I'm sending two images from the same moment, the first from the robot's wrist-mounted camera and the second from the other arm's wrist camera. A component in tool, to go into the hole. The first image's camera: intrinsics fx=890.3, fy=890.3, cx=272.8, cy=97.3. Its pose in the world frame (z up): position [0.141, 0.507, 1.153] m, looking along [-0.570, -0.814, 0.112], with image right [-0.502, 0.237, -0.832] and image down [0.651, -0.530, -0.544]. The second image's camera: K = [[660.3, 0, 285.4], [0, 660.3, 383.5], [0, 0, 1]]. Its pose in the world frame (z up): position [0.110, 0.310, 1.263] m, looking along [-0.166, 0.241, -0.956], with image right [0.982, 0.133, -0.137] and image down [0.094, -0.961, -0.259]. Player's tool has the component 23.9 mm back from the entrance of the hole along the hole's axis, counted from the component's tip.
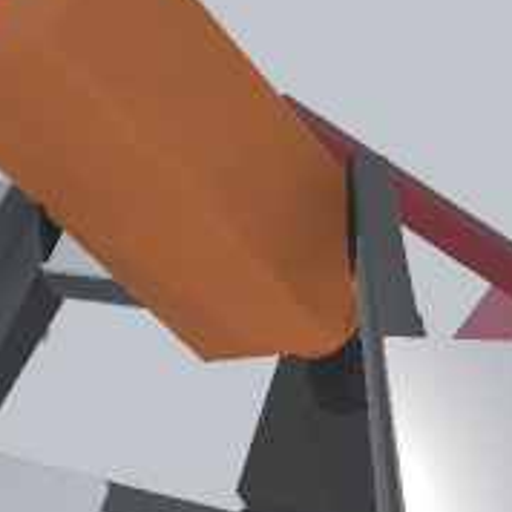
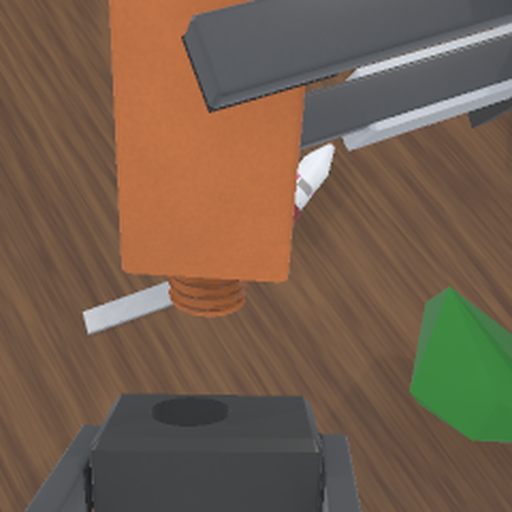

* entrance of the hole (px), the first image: [345, 375]
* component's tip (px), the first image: [325, 321]
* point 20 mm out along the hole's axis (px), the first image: [323, 316]
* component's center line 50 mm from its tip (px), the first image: [155, 141]
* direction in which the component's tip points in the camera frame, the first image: [0.55, 0.67, 0.49]
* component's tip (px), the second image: [207, 298]
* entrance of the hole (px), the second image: [190, 411]
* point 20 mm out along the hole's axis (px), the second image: [189, 319]
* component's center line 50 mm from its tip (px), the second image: [214, 24]
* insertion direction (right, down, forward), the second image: [-0.04, 0.95, 0.32]
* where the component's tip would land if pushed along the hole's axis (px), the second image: [207, 407]
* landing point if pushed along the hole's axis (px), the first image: [352, 392]

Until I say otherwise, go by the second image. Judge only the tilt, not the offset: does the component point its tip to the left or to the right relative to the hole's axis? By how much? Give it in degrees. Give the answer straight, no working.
left, 1 degree

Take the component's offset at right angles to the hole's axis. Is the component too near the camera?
No

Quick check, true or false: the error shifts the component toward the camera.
False

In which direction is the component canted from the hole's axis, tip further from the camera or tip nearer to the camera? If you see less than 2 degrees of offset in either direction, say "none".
further

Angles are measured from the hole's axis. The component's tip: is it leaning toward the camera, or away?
away
